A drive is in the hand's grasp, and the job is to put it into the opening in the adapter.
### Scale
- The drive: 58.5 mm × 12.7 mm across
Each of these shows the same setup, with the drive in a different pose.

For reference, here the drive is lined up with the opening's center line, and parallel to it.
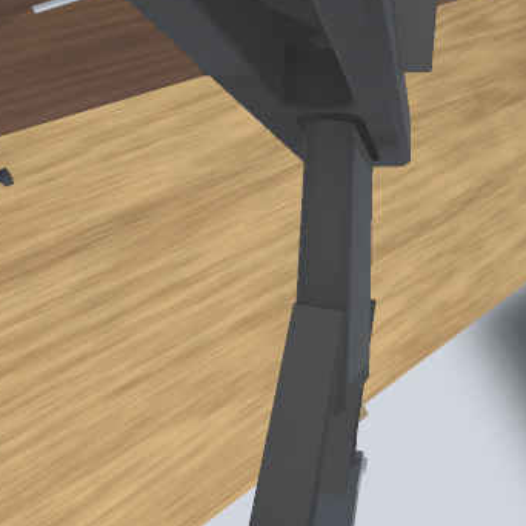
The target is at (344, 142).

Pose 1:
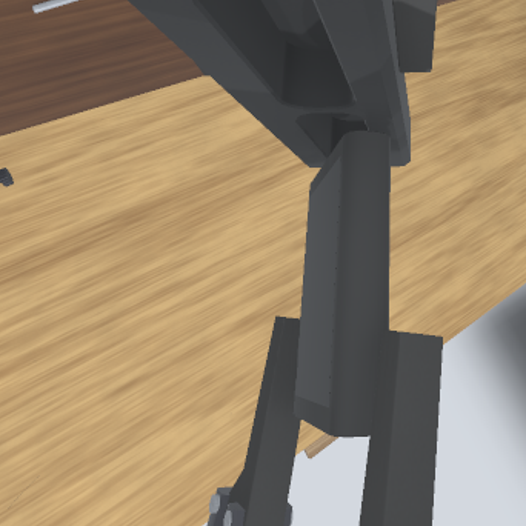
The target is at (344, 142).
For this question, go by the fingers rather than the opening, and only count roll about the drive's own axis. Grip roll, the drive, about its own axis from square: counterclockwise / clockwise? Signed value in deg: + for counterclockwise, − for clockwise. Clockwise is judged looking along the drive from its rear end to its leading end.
+14
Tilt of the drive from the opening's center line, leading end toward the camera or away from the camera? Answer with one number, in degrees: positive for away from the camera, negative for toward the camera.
+6
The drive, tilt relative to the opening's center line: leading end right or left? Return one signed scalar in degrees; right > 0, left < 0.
+1

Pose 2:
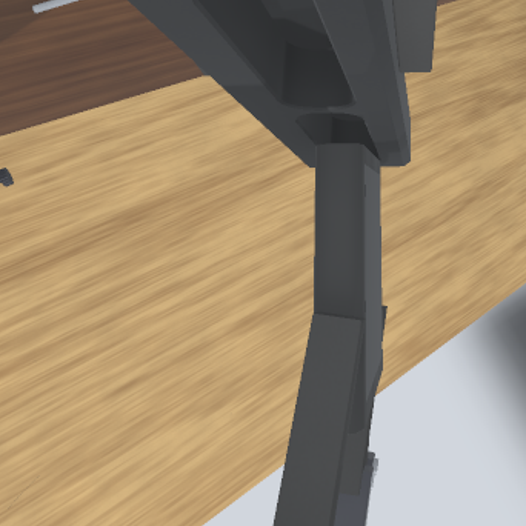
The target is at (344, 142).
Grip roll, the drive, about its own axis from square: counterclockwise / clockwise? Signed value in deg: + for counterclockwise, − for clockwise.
0
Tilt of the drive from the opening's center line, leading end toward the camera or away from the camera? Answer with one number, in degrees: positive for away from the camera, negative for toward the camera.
-6
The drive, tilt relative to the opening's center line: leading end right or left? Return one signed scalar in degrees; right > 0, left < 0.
-2

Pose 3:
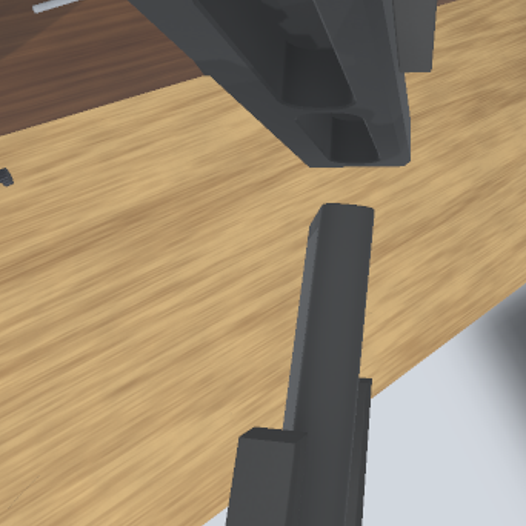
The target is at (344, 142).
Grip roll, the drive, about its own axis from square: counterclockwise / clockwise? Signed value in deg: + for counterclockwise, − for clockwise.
-21
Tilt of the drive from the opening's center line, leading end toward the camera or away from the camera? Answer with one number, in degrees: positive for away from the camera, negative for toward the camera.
+1
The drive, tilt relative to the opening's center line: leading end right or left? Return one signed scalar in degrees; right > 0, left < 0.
+5

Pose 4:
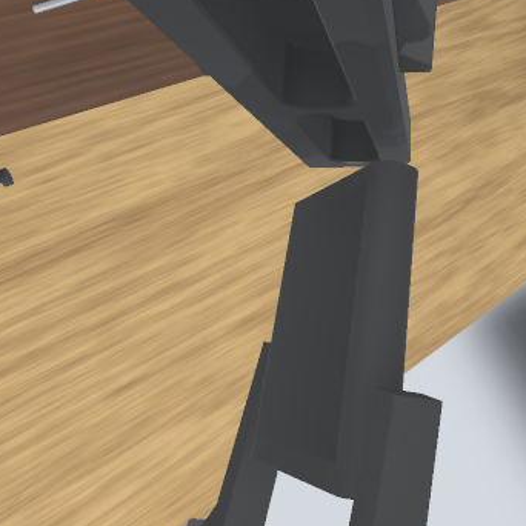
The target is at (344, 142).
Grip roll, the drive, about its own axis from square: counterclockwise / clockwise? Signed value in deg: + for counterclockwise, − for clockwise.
+1
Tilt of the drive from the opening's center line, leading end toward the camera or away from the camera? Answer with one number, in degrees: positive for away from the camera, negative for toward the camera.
+8
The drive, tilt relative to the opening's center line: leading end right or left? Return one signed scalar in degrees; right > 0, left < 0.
+6

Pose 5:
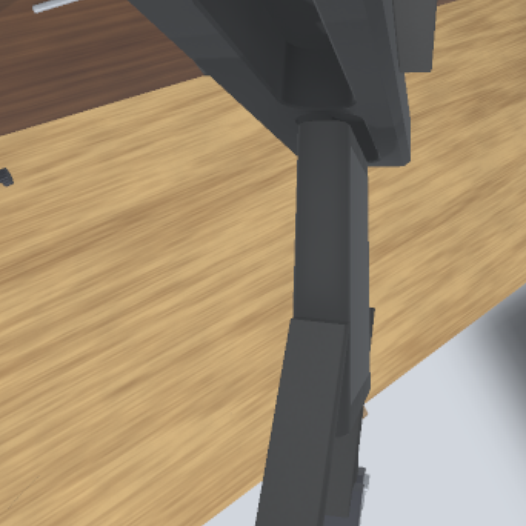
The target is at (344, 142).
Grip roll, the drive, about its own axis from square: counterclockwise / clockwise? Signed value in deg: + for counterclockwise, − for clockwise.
0
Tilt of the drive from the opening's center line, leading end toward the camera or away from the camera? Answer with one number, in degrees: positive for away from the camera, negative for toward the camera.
0
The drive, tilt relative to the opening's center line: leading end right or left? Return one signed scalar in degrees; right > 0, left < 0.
-2

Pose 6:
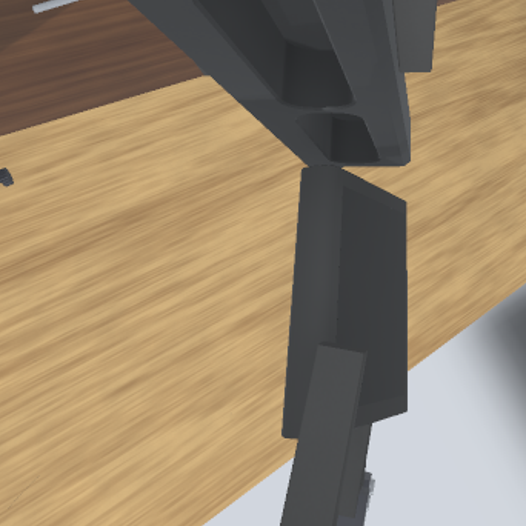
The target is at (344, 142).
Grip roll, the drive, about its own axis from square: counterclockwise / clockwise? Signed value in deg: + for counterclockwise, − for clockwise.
+20
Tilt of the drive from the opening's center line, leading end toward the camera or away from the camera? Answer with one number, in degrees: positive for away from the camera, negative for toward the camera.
+5
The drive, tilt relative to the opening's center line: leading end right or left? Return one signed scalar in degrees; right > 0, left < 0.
+1

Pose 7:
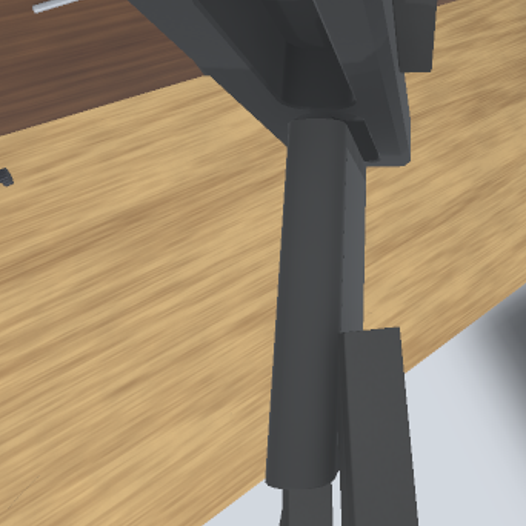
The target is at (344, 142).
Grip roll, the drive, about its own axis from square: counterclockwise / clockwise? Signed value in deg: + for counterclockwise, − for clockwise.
+22
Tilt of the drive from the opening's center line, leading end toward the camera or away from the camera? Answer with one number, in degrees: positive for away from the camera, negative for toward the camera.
0
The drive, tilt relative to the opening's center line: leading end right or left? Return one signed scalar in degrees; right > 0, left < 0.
0
